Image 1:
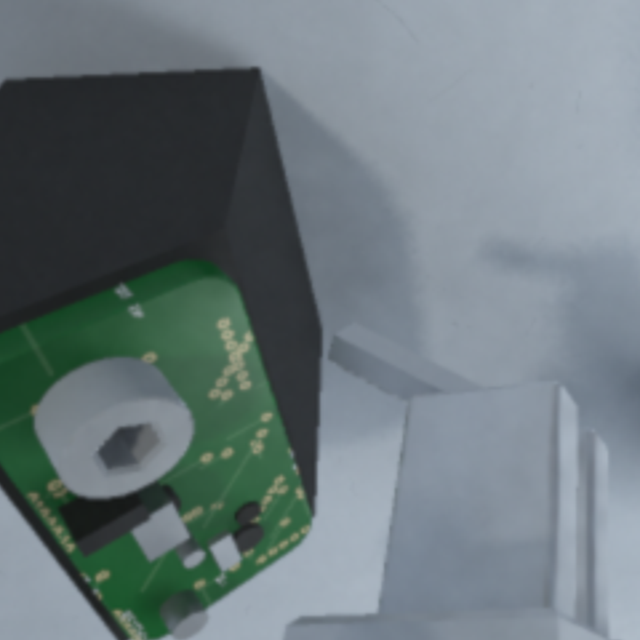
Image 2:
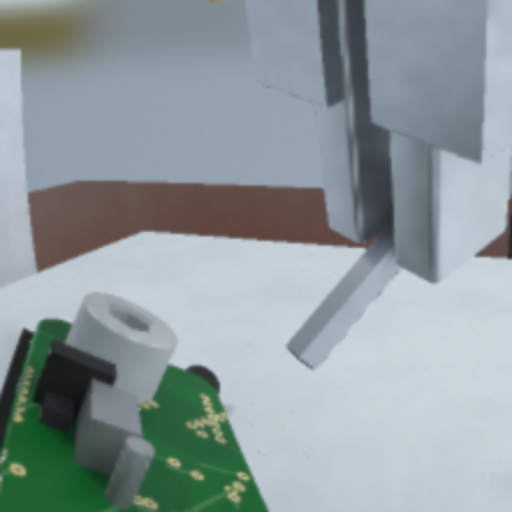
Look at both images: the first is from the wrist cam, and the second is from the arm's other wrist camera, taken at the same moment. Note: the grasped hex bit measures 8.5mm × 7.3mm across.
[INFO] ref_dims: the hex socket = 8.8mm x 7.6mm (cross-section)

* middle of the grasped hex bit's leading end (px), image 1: (344,343)
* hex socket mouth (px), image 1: (131,449)
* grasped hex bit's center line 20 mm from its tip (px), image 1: (436,391)
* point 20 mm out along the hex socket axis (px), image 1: (188,538)
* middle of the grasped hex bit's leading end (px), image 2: (300,358)
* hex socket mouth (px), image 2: (131,317)
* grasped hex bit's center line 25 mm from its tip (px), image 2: (382,261)
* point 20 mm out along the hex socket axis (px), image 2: (181,212)
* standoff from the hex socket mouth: 4 mm
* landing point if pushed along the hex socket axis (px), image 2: (291,376)
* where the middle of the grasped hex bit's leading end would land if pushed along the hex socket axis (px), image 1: (331,331)

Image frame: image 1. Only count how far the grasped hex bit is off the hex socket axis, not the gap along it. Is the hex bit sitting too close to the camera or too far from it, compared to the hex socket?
Too far

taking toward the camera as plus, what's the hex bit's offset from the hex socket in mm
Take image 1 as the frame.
-5 mm

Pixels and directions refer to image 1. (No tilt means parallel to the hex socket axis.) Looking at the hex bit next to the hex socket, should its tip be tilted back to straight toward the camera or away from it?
Its tip should be tilted back away from the camera.

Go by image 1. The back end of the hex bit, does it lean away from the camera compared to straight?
Yes

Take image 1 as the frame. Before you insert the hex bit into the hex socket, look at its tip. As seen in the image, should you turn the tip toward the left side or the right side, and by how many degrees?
The right side, 14 degrees

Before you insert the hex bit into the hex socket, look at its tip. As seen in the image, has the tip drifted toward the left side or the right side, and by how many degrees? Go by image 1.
The left side, 14 degrees

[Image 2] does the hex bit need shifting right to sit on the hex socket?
no

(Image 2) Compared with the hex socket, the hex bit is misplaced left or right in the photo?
Right
